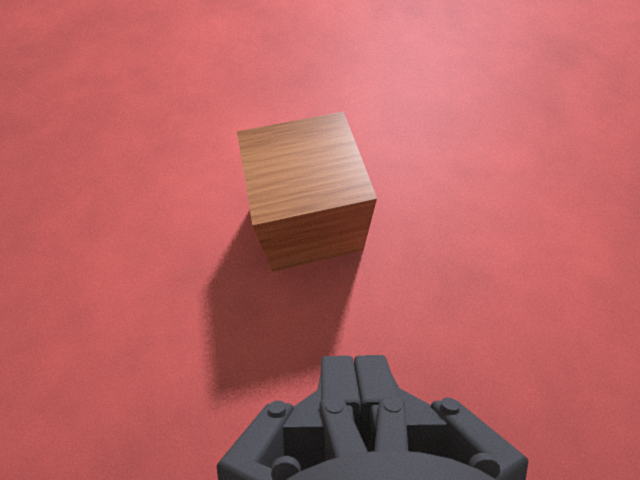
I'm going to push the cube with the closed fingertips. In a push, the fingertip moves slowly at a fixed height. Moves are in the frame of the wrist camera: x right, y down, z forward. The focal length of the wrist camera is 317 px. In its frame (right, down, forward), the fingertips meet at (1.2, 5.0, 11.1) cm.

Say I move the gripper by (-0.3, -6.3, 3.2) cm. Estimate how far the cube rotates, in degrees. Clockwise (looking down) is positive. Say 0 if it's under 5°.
-14

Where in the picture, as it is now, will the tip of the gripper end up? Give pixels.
(339, 210)

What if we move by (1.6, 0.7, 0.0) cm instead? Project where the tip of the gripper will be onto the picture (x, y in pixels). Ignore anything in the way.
(399, 403)

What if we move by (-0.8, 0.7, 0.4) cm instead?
(329, 398)

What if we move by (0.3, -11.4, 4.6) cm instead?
(349, 111)
